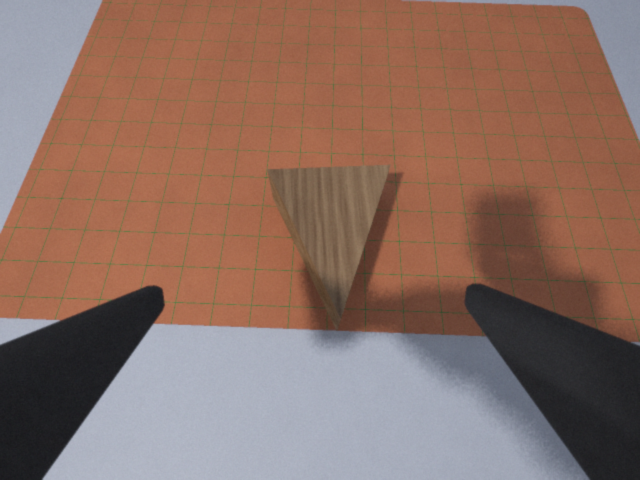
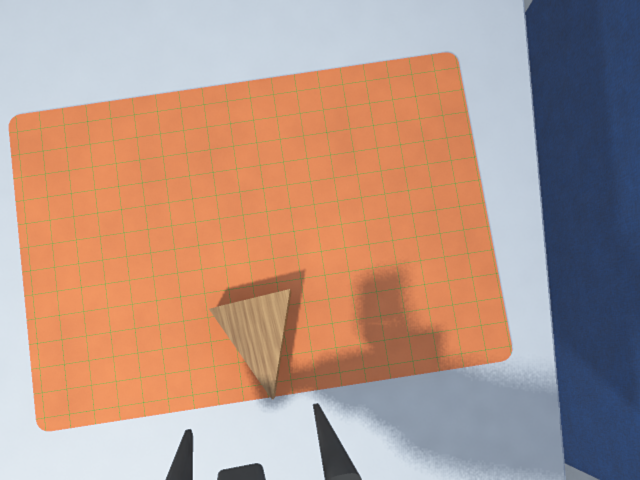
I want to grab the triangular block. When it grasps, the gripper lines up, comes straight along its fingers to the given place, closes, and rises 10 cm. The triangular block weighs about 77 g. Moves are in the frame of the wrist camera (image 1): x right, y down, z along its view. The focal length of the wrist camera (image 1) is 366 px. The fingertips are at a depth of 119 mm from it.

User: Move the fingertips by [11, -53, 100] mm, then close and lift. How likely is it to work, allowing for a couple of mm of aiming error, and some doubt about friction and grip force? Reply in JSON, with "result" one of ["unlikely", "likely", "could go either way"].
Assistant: {"result": "could go either way"}
